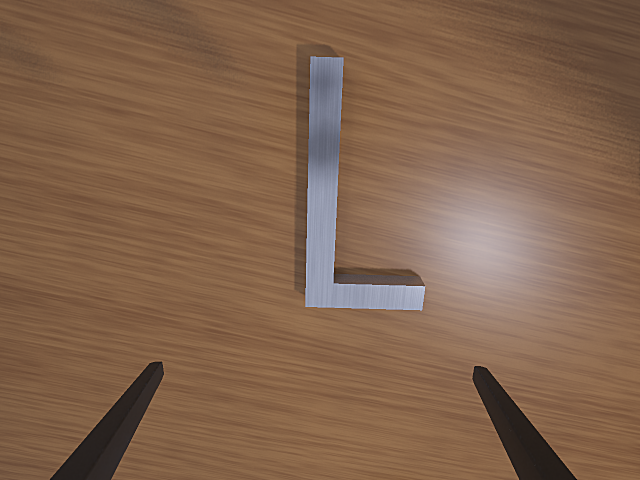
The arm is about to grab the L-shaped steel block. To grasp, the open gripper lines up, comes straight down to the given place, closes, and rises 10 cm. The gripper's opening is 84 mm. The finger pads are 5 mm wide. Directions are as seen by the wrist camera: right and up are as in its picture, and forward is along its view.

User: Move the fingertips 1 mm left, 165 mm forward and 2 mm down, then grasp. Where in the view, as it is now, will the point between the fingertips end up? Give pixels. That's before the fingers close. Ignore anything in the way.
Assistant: [318, 295]

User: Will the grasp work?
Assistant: No

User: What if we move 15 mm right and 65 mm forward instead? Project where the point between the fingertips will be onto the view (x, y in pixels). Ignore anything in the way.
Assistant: [354, 322]

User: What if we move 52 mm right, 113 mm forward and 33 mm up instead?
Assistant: [414, 244]
